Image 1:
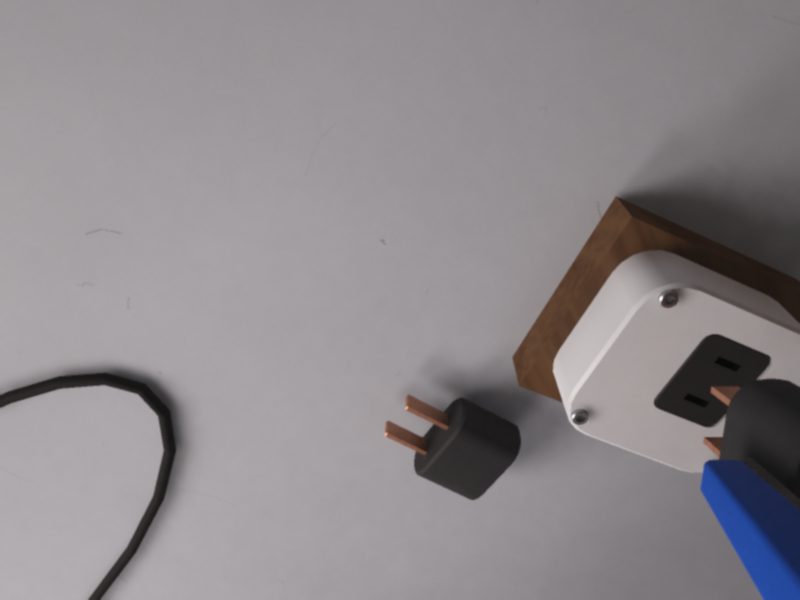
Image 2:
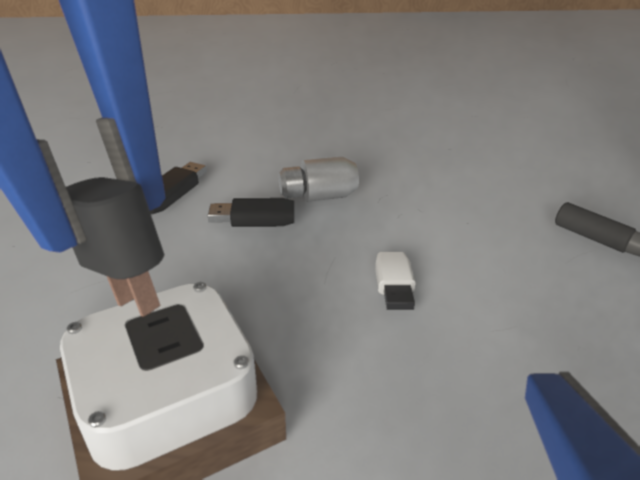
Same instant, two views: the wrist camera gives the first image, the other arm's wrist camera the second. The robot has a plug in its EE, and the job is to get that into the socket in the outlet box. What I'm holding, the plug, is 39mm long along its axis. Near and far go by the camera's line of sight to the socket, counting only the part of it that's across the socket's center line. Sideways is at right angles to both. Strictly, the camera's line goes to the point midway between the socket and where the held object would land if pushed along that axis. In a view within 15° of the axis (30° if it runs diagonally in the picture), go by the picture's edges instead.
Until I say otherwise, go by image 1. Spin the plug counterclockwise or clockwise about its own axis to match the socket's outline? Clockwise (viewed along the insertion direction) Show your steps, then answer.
Across its tip, its midline runs from [715, 442] to [724, 385]
Matched to the socket, that would run from [704, 439] to [735, 388]
So it's rolled about 22° counterclockwise
So: Clockwise

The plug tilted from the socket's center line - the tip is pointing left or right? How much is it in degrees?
11° left

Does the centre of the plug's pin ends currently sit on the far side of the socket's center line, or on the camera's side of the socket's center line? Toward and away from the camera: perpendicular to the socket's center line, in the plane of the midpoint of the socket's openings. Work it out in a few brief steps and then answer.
Image 1: tip at [719, 414], socket at [711, 382]
Image 2: tip at [139, 306], socket at [163, 334]
Let g be the gap along the axis, d the offset away from image 1's camera, and s the offset to the right in image 1
s ≈ -2.5 mm
In image 1 it looks 7.0 mm out along the axis: 0.69 g + 0.73 d + 0.01 s = 7.0
In image 2 it looks 10.1 mm out along the axis: 0.71 g - 0.26 d + 0.65 s = 10.1
Solving: g = 14.9 mm, d = -4.4 mm
So: Camera's side

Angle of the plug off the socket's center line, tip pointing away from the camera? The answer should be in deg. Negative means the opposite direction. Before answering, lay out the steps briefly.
If it were straight, the plug would be seen about 46° from end-on
It's seen about 36° from end-on
Its tail end leans 46 - 36 = 10° towards the camera, so its tip points away from the camera
So: 10

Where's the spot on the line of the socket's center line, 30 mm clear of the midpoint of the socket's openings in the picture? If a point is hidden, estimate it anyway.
[769, 467]

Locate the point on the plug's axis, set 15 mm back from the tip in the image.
[755, 443]

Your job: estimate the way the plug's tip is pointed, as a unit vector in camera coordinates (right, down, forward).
[-0.02, -0.24, 0.97]

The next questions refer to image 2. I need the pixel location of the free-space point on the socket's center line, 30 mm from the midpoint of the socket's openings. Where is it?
[146, 262]

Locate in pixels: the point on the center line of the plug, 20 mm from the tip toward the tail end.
[117, 248]

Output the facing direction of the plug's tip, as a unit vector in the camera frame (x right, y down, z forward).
[0.18, 0.89, 0.42]

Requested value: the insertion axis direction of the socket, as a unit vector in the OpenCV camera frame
[-0.01, 0.81, 0.59]

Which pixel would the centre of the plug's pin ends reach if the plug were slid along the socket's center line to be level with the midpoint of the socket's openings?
[148, 340]

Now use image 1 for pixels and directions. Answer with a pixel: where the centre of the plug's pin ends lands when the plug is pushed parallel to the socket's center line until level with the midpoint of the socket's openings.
[695, 376]

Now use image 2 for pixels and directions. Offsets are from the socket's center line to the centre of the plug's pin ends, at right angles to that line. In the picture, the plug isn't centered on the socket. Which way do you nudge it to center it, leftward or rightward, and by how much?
Rightward, 5.0 mm

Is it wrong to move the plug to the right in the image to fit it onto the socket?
No
